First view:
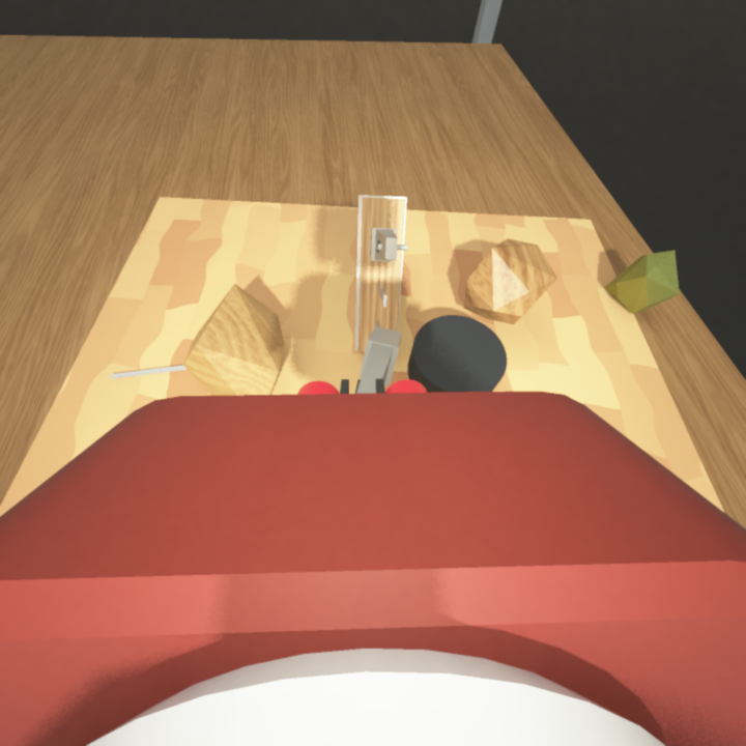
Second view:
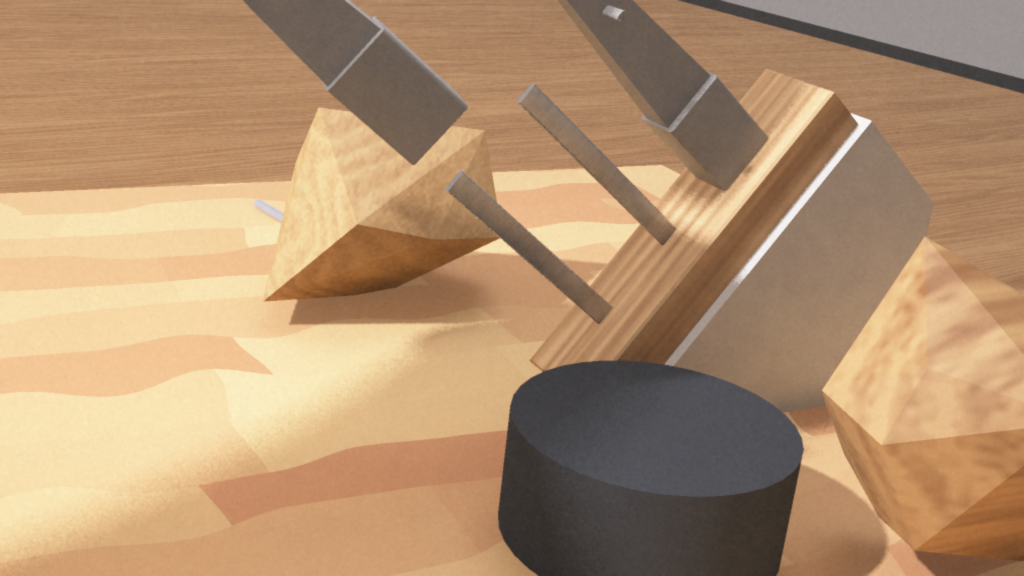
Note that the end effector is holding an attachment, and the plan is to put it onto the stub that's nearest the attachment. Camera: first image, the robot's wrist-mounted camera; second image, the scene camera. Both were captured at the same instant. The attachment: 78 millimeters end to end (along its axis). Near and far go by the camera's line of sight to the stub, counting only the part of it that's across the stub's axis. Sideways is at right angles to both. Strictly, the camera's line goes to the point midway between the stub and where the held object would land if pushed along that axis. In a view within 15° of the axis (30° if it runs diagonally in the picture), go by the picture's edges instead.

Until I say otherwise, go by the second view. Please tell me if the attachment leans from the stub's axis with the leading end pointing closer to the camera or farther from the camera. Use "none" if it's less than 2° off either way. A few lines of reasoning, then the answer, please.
If it were straight, the attachment would be seen about 61° from end-on
It's seen about 70° from end-on
Its back end leans 70 - 61 = 9° farther from the camera, so its leading end points closer to the camera
Final answer: closer
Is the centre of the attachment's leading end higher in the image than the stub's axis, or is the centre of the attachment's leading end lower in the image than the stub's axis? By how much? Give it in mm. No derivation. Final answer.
5.6 mm higher
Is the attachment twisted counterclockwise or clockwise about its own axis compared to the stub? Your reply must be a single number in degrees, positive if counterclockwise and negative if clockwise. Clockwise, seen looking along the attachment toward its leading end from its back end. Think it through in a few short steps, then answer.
Across its leading end, its midline runs from (407, 157) to (462, 99)
Matched to the stub, that would run from (409, 159) to (460, 97)
So it's rolled about 10° clockwise
Final answer: -10
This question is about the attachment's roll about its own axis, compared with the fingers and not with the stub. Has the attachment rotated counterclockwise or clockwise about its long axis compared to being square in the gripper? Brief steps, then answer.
Across its leading end, its midline runs from (407, 157) to (462, 99)
Square in the fingers, that would run from (410, 159) to (460, 97)
So it's rolled about 12° clockwise
Final answer: clockwise
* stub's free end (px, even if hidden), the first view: (382, 350)
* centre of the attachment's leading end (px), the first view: (384, 346)
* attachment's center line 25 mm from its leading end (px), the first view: (378, 363)
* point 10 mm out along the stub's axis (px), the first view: (383, 356)
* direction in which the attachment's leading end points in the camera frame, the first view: [0.13, -0.33, 0.94]
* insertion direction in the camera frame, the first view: [-0.03, -0.34, 0.94]
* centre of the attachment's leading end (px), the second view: (435, 128)
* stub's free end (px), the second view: (454, 180)
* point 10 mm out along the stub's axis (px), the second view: (424, 154)
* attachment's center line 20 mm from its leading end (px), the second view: (366, 66)
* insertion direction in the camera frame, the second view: [0.61, 0.52, 0.59]
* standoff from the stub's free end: 11.8 mm
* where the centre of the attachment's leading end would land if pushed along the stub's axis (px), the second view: (470, 160)
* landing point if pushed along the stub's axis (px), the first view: (383, 339)
